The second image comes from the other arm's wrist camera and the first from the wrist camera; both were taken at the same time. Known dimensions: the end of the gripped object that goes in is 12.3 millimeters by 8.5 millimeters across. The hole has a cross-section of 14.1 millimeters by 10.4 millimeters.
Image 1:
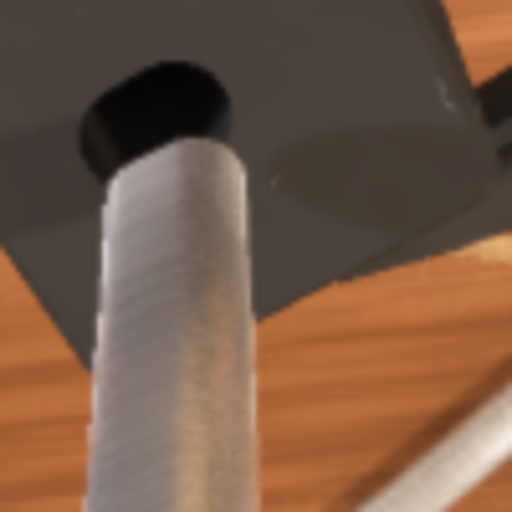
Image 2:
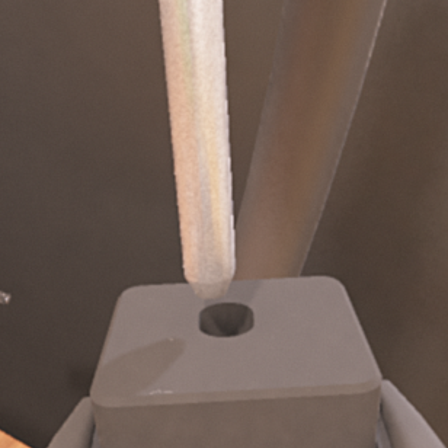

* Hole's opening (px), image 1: (155, 128)
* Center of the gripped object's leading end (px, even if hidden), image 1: (176, 174)
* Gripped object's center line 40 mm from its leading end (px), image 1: (173, 414)
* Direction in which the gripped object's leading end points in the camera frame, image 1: [0.01, -0.63, 0.78]
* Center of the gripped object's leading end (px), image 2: (211, 291)
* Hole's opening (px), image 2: (226, 319)
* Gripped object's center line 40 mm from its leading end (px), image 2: (193, 36)
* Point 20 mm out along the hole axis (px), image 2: (219, 212)
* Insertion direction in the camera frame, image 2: [0.04, 0.84, 0.53]
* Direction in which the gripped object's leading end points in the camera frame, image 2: [0.04, 0.86, 0.50]
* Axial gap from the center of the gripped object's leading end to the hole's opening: 6.1 mm
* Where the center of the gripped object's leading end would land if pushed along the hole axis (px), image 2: (214, 321)
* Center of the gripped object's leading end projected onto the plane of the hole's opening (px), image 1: (174, 145)
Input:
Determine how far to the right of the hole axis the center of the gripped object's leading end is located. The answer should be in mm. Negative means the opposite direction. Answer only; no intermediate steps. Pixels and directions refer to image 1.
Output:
1.6
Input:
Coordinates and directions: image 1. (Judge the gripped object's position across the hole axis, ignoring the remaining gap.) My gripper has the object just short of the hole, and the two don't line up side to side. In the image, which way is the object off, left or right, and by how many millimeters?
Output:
Right, 1.6 mm
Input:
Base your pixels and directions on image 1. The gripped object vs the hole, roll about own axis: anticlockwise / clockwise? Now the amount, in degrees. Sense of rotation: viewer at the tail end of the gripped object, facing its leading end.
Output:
Clockwise, 3°
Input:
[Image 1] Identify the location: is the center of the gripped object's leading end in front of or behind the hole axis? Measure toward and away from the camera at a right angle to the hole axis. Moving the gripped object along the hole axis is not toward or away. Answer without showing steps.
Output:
Behind
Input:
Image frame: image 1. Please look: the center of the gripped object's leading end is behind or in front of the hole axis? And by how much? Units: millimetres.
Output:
Behind, 1.7 mm
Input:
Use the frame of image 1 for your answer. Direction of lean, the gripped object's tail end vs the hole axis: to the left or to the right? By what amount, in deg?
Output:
Left, 2°
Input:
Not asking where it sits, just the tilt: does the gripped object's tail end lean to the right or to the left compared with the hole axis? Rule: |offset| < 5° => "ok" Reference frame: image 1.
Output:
ok
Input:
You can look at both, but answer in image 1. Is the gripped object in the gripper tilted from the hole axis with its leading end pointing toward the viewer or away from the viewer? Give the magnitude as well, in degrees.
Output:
Toward, 1°
